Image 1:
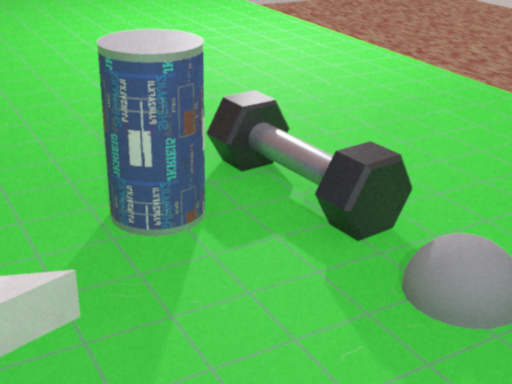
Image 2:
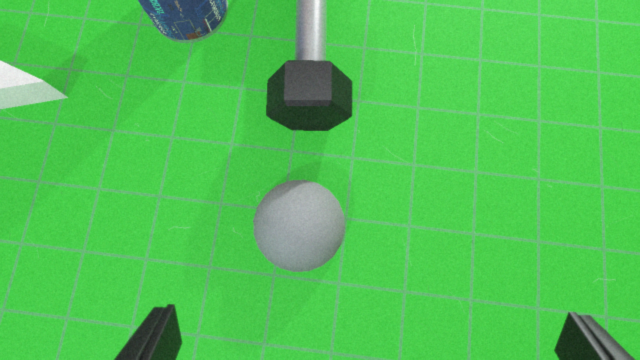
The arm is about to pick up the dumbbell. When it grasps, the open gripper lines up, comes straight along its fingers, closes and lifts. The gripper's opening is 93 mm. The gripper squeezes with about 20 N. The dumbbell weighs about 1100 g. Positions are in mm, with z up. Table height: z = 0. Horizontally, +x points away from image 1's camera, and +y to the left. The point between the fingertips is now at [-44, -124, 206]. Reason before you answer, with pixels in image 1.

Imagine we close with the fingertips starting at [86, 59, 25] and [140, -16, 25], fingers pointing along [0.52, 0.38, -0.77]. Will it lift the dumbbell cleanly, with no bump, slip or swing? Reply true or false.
Open fingertips: [243, 173] and [340, 146]
Their height above the table: 25 mm
Way in: clear.
The fingers overlap it by 24 mm from their tips.
Width at the pads: 23 mm
Once gripped, the pads press on it head-on.
Weight: about 1100 g
Center of mass: [300, 157]
The pads can hold that.
Answer: true
